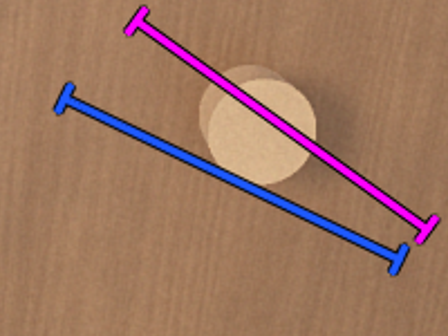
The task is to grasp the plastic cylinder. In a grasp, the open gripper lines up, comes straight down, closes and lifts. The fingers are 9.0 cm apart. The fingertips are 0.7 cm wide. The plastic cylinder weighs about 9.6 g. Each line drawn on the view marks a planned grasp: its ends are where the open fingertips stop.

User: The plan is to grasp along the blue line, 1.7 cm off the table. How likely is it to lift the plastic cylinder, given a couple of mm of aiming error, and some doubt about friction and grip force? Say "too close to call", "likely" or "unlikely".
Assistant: unlikely
